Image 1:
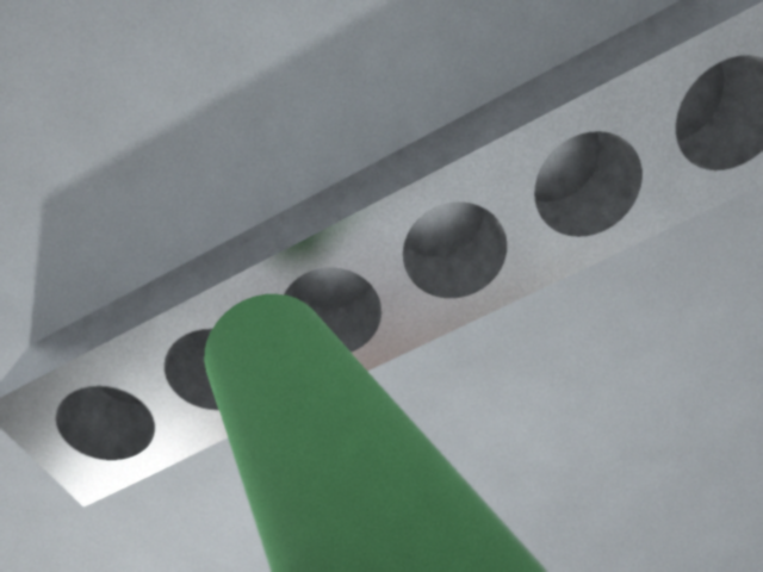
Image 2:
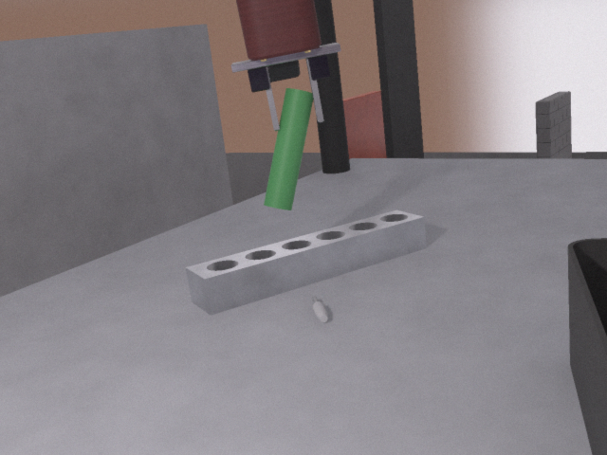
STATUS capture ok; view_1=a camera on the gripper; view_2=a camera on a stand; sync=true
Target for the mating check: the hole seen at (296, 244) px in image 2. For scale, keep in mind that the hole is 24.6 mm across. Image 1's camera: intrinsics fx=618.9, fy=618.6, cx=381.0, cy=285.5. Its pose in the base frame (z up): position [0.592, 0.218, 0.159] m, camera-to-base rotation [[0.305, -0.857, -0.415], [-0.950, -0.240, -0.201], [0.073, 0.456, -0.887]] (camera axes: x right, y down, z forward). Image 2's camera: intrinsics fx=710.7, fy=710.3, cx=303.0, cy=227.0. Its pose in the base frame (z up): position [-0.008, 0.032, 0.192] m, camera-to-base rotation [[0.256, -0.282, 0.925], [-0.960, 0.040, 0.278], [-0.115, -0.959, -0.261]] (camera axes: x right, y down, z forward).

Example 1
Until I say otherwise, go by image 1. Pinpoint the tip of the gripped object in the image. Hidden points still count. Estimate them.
(268,352)

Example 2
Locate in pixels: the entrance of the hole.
(330,313)

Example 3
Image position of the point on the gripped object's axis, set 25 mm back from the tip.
(303,413)

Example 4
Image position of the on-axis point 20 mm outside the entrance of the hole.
(330,360)

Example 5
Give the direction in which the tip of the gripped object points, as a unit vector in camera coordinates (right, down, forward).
[-0.38, -0.28, 0.88]

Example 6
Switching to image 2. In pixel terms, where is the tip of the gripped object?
(277,207)

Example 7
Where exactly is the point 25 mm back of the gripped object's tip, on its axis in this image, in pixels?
(283,177)

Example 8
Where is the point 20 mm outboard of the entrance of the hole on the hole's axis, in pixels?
(293,221)

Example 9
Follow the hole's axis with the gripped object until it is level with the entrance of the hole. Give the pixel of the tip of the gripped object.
(282,243)

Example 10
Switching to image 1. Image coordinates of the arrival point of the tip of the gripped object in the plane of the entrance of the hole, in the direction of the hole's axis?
(279,279)

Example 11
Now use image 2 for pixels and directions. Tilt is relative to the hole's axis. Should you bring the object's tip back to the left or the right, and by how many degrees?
The right, 18°

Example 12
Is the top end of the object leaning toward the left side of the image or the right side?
Right side

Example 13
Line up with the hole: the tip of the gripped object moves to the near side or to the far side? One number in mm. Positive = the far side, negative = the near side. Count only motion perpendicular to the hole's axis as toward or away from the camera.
-10

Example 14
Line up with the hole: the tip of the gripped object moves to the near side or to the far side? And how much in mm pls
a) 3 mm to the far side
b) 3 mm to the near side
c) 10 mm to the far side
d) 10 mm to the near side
d

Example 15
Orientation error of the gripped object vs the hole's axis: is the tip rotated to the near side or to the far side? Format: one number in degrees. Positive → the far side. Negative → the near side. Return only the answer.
-9

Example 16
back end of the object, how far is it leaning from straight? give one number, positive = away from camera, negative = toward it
+9°

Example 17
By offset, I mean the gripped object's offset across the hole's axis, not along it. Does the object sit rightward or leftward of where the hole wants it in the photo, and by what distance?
Leftward, 11 mm
